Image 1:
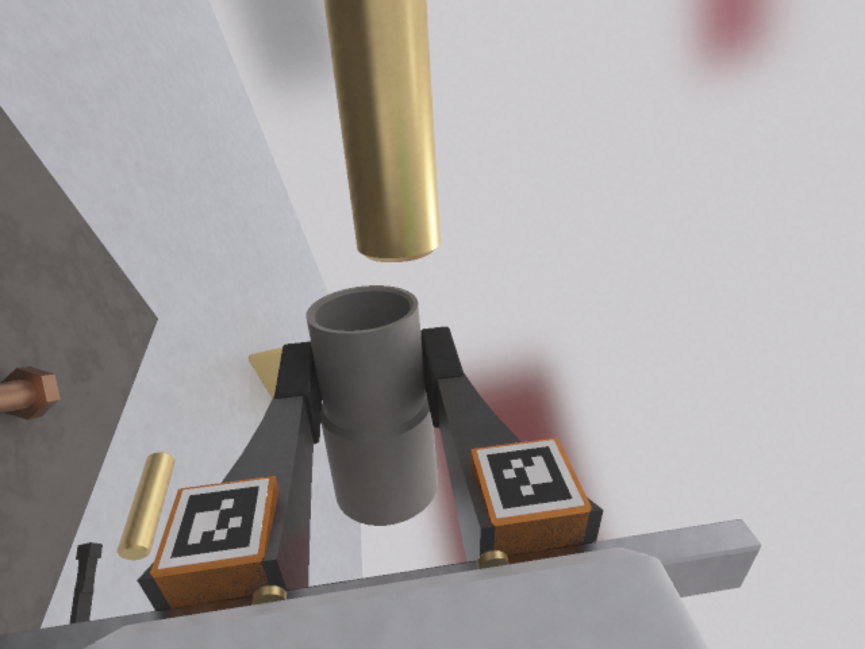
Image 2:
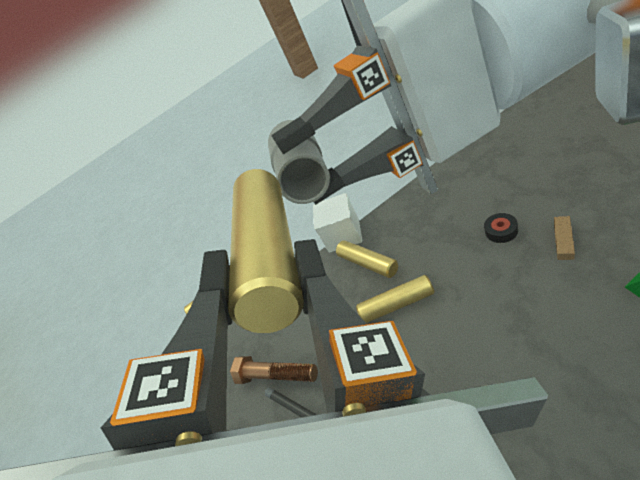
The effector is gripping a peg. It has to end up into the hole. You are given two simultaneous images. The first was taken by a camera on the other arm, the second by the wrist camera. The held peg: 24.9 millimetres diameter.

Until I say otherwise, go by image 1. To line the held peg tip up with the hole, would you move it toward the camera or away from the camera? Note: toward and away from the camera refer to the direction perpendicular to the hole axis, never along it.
toward
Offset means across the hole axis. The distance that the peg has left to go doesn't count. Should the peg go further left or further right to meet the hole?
left
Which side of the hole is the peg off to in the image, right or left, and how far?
Right, 12.0 mm
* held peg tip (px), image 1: (399, 250)
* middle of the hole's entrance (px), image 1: (362, 307)
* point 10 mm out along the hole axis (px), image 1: (357, 271)
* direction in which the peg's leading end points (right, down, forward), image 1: [0.07, 0.89, 0.44]
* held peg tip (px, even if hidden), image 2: (257, 189)
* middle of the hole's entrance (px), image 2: (303, 180)
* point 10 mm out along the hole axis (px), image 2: (306, 188)
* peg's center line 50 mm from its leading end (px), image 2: (261, 240)
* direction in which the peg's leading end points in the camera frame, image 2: [-0.17, -0.54, 0.83]
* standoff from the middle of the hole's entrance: 6.8 mm
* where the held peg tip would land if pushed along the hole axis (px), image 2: (256, 184)
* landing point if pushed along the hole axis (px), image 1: (401, 271)
